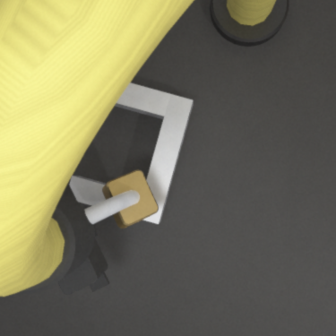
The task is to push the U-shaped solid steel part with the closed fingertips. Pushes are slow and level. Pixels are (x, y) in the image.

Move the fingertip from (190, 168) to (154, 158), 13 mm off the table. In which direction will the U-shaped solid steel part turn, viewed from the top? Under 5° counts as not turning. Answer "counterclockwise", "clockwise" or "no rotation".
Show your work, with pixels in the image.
In the image, it goes mostly left.
The center of mass is at (141, 152).
The push's line passes through the center of mass.
Pushing left, through the center of mass, slides it with almost no turn.
Answer: no rotation
